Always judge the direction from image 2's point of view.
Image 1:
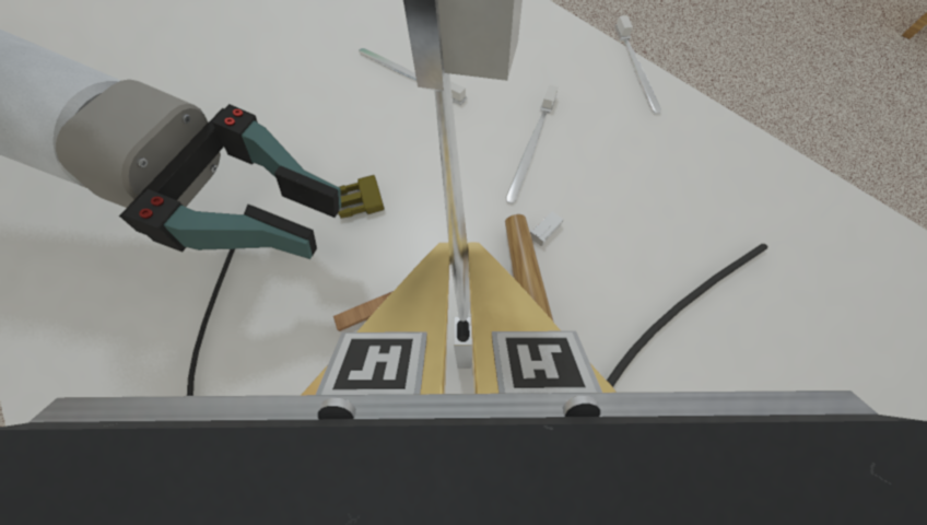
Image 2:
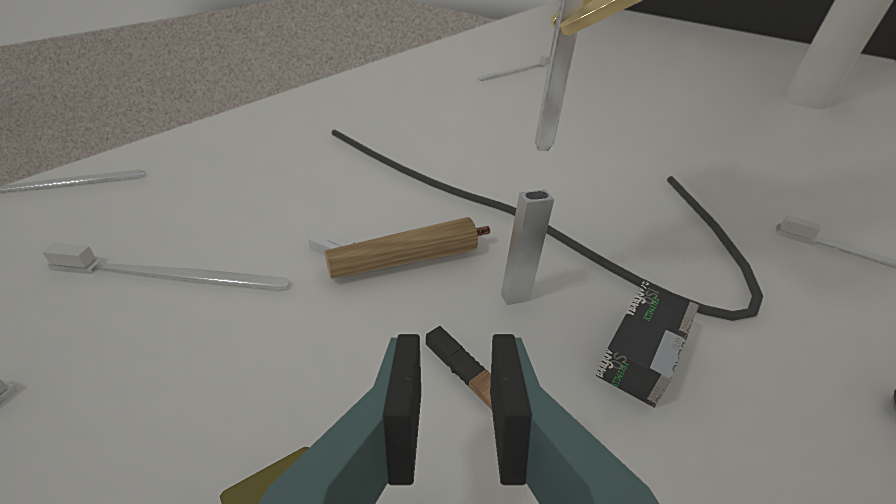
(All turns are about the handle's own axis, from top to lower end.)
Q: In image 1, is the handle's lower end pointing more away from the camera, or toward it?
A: away
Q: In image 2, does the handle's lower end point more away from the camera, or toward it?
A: away
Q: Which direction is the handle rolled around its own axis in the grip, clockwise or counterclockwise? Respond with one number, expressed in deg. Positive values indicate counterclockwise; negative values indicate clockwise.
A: -14
